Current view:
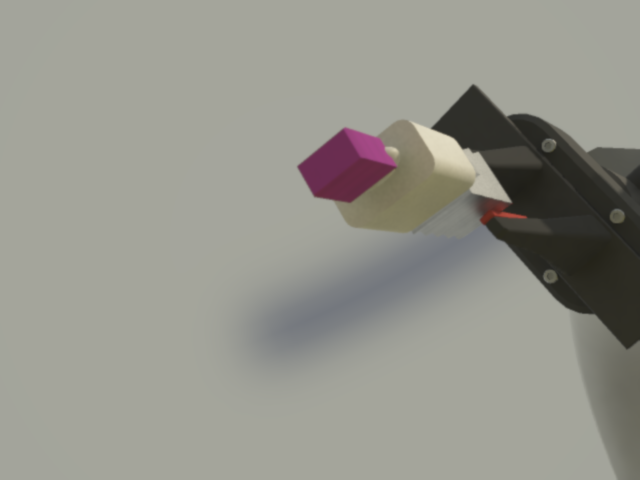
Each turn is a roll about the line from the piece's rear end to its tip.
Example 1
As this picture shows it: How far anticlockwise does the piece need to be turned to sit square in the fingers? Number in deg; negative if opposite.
+9
